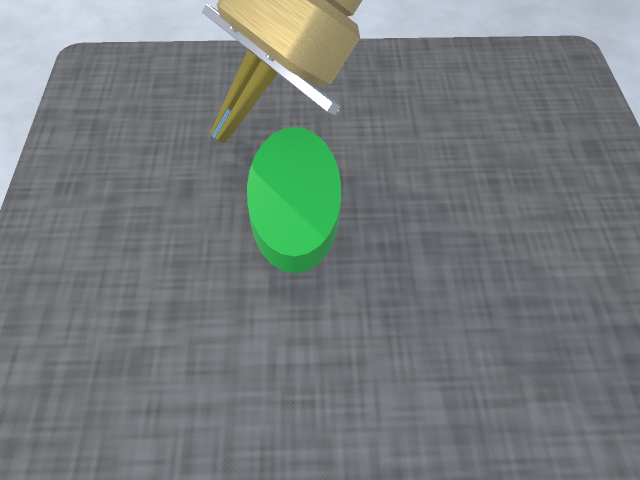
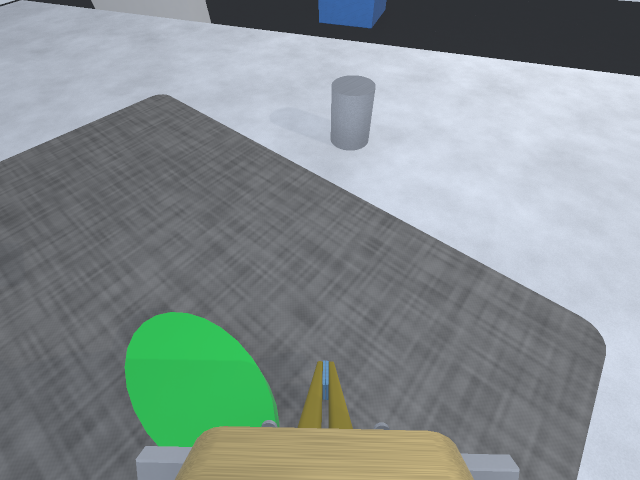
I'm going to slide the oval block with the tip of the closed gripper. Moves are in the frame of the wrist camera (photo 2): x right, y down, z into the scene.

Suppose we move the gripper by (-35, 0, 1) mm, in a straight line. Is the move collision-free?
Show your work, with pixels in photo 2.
Path of the gripper's tip: (325, 367) to (257, 367)
Height above the table: 11 mm to 11 mm
After 23 mm, a finger hits the oval block at (266, 384).
Answer: No
